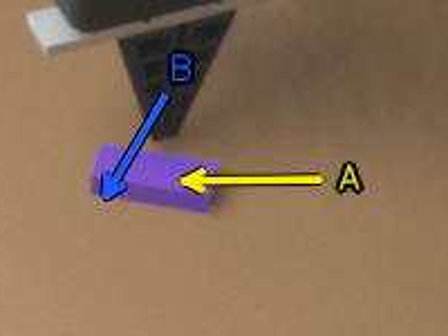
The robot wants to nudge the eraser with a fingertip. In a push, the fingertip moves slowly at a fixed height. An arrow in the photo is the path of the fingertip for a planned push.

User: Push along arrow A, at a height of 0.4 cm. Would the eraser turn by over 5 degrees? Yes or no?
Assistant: No
